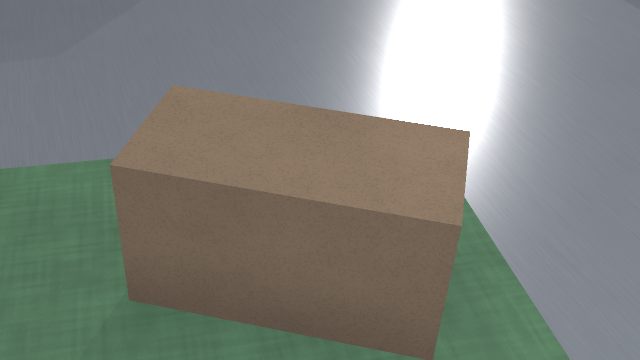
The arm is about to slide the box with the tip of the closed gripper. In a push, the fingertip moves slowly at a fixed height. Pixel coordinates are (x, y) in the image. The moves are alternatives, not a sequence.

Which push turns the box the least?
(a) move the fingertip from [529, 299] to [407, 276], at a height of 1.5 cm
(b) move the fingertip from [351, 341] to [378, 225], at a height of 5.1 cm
(a)

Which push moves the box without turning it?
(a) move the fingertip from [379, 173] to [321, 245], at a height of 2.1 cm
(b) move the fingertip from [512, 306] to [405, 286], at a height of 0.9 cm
(b)

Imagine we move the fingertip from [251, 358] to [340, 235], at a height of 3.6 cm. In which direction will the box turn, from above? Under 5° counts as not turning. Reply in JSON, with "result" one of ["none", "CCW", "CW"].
{"result": "CCW"}

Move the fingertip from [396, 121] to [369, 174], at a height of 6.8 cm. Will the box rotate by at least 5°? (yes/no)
yes

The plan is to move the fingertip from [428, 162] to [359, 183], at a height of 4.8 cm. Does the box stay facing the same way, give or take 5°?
No
